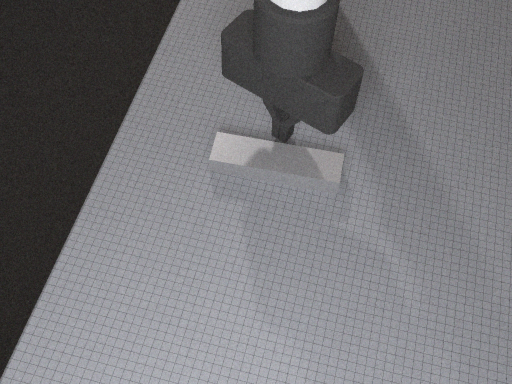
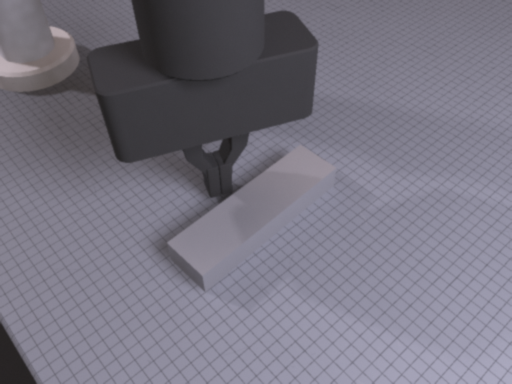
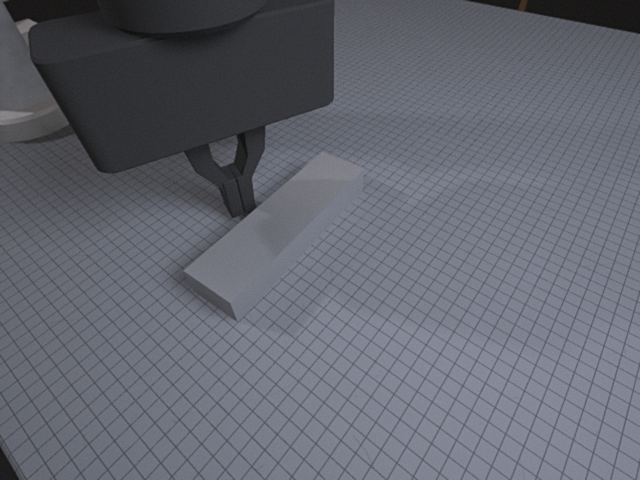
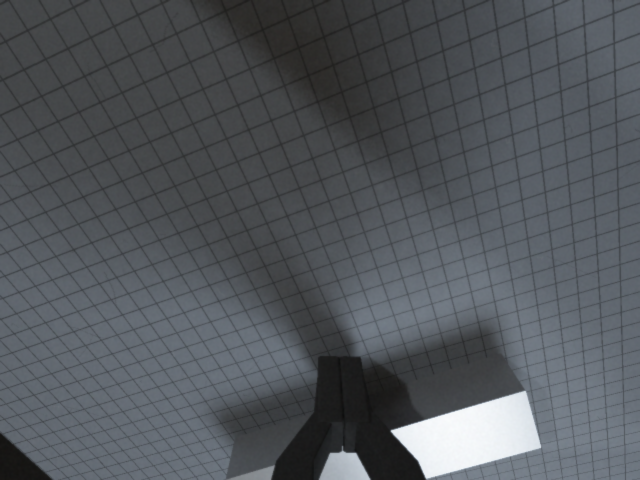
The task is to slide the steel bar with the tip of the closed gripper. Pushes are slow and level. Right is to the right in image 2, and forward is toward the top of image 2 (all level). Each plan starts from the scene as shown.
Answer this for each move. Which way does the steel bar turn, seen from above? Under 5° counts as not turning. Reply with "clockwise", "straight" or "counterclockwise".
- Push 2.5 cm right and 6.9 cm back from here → counterclockwise
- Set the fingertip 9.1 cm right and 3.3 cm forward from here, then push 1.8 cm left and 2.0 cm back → straight
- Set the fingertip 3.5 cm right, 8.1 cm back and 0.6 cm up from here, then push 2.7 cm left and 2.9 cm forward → clockwise
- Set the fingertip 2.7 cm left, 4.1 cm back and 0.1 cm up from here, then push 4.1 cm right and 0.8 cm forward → counterclockwise
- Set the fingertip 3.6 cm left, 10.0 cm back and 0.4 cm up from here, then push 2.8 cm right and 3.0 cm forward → straight
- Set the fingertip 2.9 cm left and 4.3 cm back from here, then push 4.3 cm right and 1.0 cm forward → counterclockwise
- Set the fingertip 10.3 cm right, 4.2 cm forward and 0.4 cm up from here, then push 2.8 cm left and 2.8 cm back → straight
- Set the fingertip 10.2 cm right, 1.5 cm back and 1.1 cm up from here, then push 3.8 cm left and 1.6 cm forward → counterclockwise
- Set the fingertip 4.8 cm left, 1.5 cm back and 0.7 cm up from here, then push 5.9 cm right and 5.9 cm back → counterclockwise
